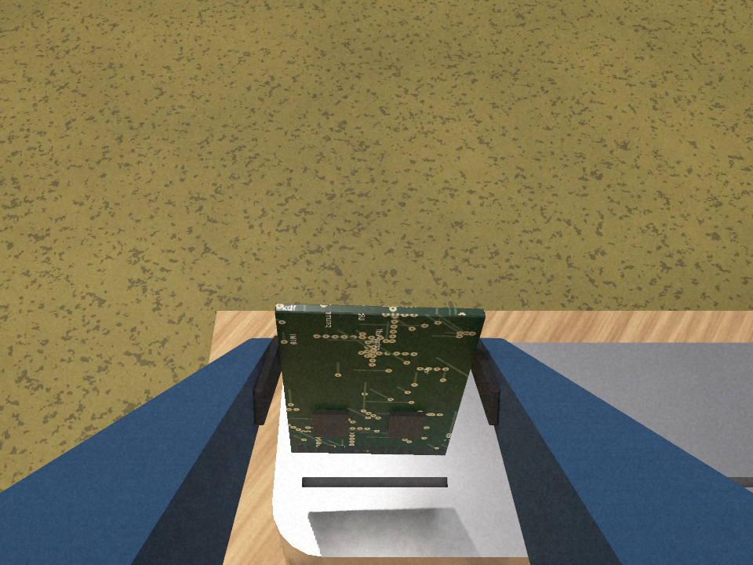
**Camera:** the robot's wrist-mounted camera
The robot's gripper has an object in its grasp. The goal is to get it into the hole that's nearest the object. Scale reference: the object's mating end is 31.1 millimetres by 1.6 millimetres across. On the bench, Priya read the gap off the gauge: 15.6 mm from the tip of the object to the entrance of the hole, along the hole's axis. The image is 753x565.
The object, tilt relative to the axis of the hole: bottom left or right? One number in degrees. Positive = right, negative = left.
-2

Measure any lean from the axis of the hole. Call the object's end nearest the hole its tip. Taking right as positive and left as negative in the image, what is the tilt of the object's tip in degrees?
-2°

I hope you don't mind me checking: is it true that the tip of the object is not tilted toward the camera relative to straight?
Yes

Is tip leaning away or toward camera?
away

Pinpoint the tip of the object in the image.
(368, 450)

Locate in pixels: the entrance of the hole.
(374, 482)

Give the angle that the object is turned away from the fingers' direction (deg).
51°

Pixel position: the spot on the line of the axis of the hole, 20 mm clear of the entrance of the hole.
(374, 441)

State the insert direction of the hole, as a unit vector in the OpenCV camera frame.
[0.00, 0.61, 0.79]

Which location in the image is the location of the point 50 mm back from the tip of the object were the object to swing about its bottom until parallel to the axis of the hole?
(365, 304)

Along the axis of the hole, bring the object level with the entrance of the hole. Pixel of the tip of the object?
(369, 482)
